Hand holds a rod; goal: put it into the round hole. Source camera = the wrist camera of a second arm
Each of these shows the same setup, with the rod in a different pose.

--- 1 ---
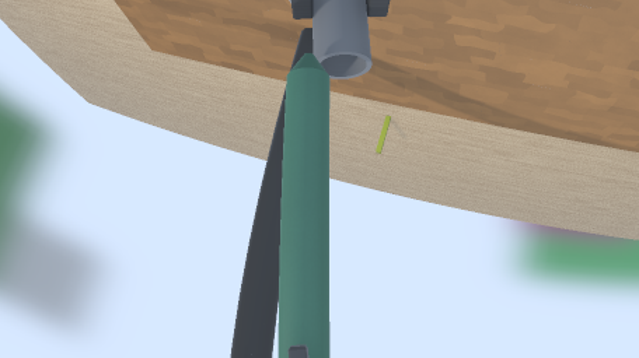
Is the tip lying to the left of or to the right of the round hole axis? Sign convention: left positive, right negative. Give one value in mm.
10
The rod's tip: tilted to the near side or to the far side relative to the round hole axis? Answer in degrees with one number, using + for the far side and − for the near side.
0.7

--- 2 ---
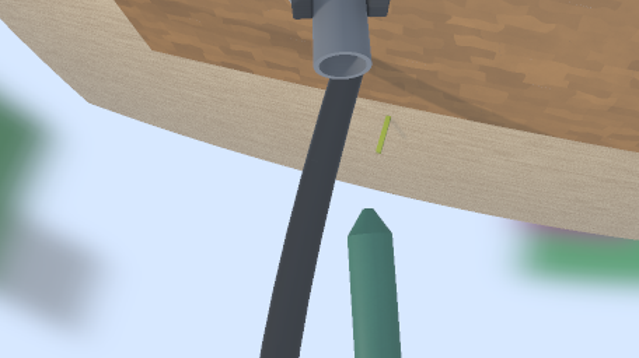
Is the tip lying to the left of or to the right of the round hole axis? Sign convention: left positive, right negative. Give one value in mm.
-5
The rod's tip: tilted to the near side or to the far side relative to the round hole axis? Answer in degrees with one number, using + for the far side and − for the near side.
-2.4

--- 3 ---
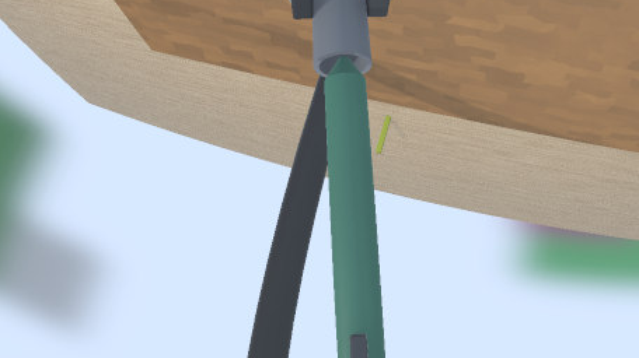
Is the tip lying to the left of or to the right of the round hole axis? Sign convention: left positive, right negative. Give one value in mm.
0
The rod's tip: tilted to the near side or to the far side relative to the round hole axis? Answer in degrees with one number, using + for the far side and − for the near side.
-2.9

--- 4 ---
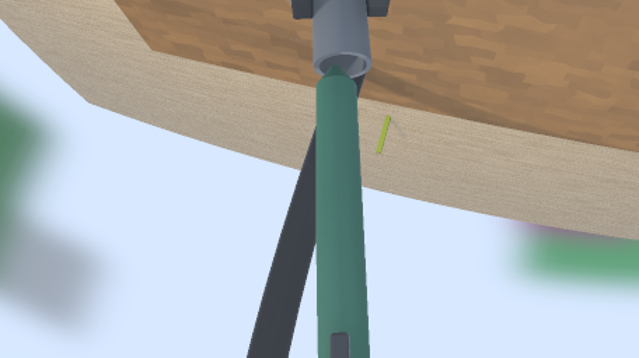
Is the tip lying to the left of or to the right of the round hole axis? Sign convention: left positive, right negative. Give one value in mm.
2
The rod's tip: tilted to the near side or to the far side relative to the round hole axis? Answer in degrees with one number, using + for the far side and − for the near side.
8.3

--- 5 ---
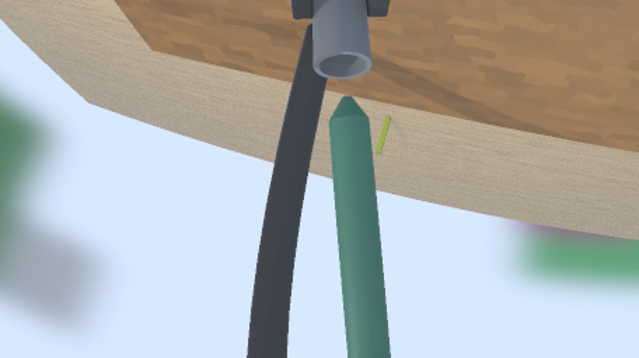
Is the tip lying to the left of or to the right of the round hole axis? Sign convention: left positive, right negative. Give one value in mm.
-1
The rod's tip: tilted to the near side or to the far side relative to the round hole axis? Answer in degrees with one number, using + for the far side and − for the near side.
-8.6

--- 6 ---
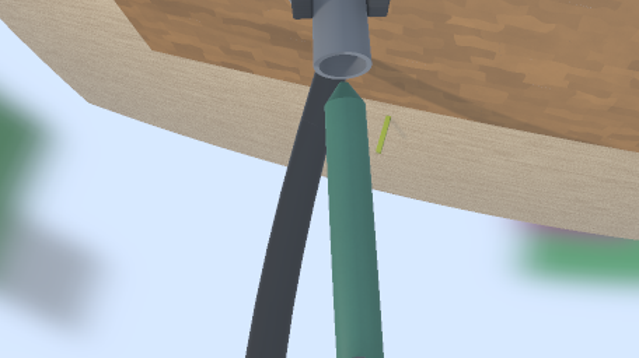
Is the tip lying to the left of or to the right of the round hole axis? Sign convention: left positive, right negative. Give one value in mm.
0
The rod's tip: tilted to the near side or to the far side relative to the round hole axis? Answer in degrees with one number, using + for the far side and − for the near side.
0.0

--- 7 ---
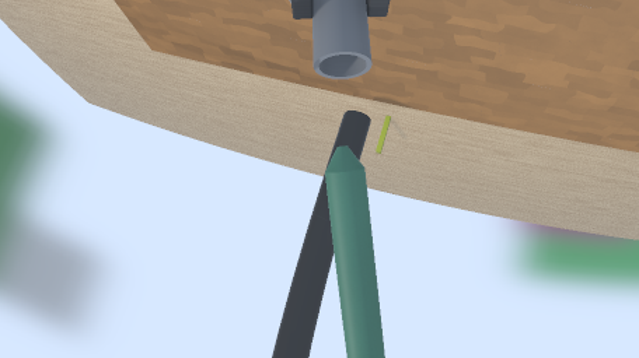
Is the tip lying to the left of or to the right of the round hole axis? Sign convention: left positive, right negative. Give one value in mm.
2
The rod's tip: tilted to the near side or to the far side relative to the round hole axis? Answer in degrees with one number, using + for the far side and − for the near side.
-20.3

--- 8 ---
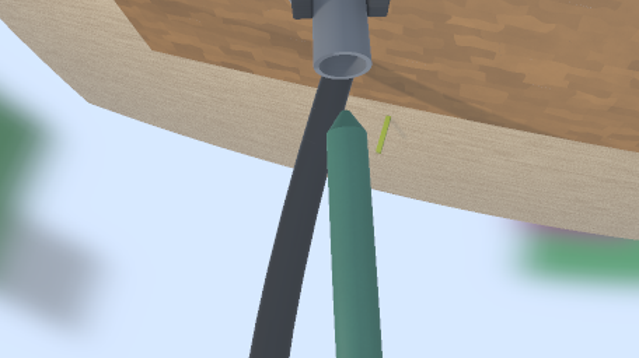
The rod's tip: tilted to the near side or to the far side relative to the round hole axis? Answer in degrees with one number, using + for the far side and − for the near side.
2.0
